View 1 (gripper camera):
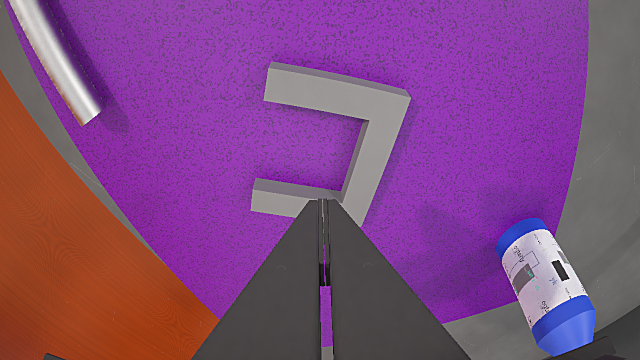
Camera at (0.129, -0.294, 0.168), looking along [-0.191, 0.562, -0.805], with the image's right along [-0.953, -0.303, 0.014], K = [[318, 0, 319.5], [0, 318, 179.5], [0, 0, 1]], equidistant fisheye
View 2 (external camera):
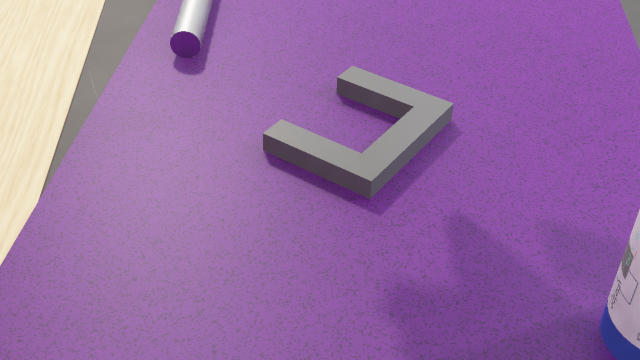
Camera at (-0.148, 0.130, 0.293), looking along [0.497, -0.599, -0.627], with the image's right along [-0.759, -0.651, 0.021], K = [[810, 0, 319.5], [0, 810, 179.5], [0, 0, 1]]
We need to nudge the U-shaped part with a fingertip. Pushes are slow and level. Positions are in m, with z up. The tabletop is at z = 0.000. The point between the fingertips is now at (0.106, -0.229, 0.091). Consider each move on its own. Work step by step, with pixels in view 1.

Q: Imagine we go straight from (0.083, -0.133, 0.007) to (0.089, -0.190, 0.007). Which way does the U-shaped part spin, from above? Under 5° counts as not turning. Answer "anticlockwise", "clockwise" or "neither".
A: Center of mass: (335, 156)
Path: (309, 233) to (326, 170)
Looking along the push, its line passes 0.003 m left of the center of mass.
That leaves almost no lever to turn it.
Answer: neither

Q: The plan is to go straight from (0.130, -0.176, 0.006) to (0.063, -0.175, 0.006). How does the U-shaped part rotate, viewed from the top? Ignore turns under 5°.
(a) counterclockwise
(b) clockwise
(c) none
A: Center of mass: (335, 156)
Path: (256, 171) to (355, 196)
Looking along the push, its line passes 0.026 m right of the center of mass.
Pushing on the right turns it counterclockwise.
Answer: a

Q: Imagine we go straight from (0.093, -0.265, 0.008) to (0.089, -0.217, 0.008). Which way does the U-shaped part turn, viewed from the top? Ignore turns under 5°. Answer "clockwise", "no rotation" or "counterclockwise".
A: Center of mass: (335, 156)
Path: (364, 53) to (341, 134)
The line of the push goes through the center of mass.
That leaves almost no lever to turn it.
Answer: no rotation

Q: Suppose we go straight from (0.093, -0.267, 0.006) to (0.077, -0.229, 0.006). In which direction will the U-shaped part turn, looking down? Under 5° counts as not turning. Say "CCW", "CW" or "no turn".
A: Center of mass: (335, 156)
Path: (366, 49) to (368, 120)
Looking along the push, its line passes 0.020 m left of the center of mass.
Pushing on the left turns it clockwise.
Answer: CW

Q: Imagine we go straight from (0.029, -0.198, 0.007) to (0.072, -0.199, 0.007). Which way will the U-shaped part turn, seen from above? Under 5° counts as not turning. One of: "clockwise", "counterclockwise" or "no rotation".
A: Center of mass: (335, 156)
Path: (416, 183) to (357, 165)
Looking along the push, its line passes 0.001 m left of the center of mass.
That leaves almost no lever to turn it.
Answer: no rotation
